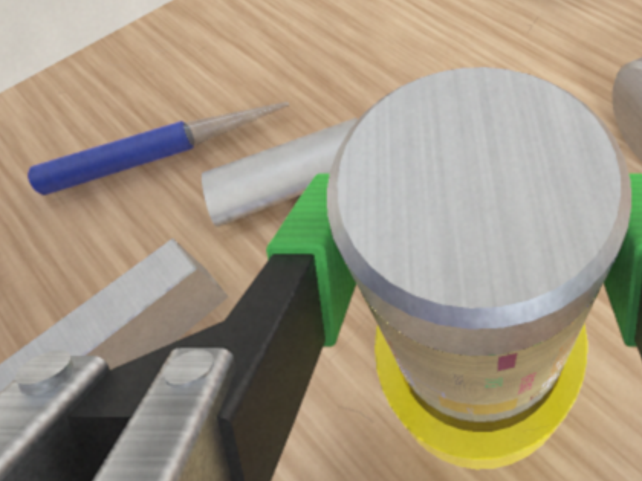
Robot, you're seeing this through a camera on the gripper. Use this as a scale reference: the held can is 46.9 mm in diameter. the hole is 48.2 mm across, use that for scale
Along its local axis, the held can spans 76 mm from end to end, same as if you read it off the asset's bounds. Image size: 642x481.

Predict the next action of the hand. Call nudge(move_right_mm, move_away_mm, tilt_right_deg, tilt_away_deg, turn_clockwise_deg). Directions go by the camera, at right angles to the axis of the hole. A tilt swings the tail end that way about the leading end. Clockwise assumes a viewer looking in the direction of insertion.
nudge(-0.1, -0.2, 0, 0, 0)
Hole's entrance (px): (481, 334)
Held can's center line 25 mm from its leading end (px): (480, 289)
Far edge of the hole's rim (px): (480, 254)
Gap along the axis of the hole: 10.0 mm
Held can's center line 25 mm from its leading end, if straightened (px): (481, 290)
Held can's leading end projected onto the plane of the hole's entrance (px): (481, 334)
